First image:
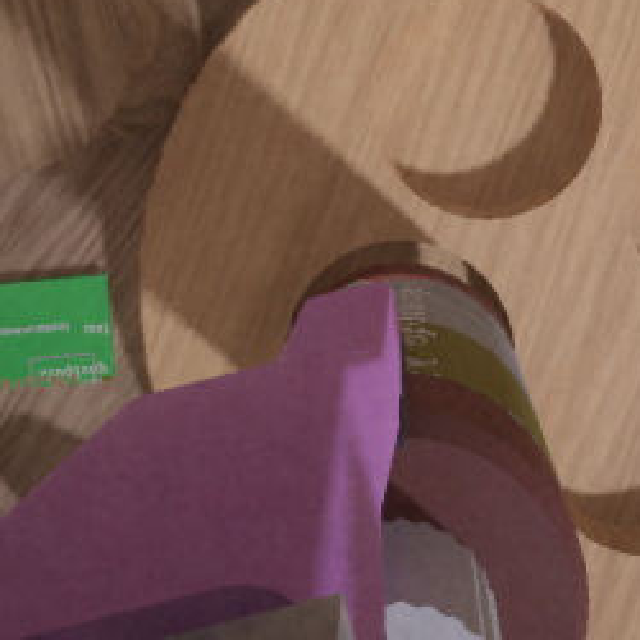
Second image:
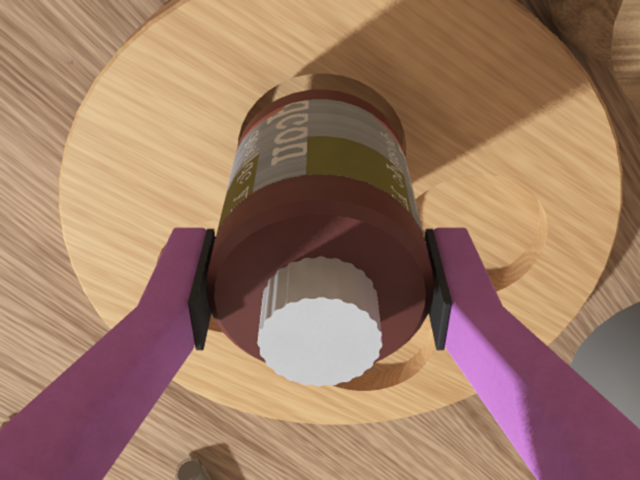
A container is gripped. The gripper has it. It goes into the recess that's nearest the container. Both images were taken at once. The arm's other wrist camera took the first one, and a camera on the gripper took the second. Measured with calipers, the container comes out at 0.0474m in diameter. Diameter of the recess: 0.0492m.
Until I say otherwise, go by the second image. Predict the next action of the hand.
It's lined up and straight, so push it straight in.
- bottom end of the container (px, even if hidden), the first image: (399, 375)
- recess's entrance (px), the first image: (399, 355)
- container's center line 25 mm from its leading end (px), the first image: (398, 451)
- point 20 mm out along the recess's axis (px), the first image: (399, 407)
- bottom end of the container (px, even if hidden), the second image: (320, 166)
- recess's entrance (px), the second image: (321, 155)
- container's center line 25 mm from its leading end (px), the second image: (320, 215)
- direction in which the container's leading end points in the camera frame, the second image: [0.00, -0.58, 0.81]
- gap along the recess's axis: 7.4 mm
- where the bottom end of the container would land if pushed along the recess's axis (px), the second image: (320, 154)
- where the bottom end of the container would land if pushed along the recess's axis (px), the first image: (399, 358)
